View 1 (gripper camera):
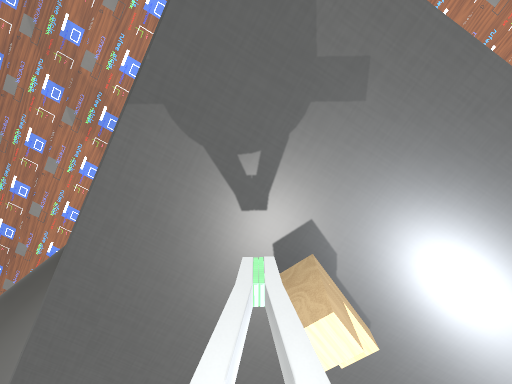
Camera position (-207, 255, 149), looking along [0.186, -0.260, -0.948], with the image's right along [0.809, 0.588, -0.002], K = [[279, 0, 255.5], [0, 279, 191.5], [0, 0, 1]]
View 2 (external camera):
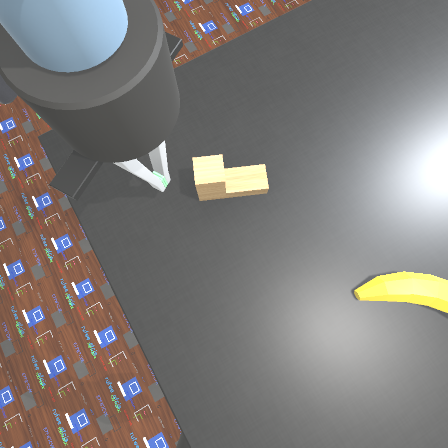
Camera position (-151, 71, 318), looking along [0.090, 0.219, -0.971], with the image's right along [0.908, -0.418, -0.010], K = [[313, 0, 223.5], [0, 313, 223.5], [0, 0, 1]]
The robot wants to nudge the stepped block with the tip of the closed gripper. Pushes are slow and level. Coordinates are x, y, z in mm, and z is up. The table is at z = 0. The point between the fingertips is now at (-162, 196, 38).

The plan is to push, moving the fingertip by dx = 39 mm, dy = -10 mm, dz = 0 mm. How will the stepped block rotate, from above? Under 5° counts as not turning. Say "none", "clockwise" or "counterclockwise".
none

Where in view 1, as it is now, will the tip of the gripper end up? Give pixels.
(311, 321)
